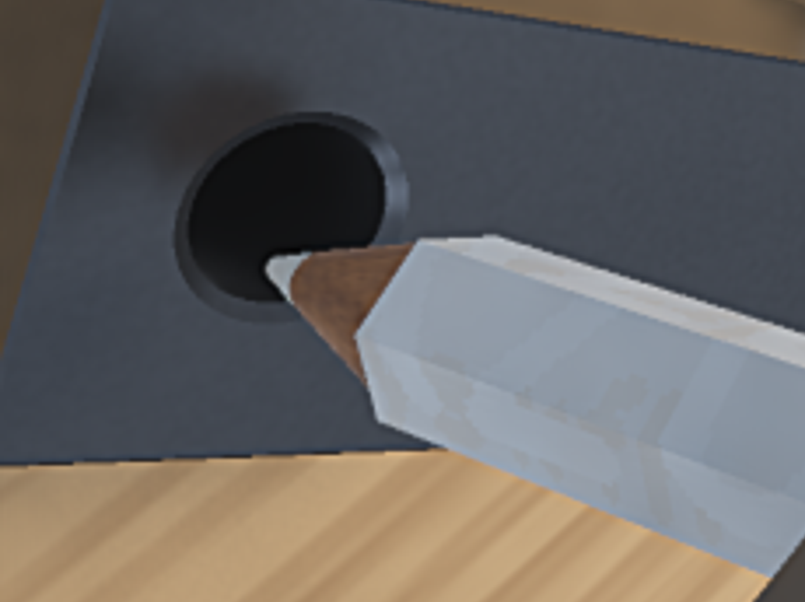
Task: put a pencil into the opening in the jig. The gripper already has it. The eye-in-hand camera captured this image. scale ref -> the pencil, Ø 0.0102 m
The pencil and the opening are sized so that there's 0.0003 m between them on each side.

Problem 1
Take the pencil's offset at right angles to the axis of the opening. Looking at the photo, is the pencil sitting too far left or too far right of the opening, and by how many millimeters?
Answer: Too far left, 2.9 mm
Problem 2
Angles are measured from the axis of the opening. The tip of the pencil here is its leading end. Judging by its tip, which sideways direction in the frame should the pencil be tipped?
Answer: Right
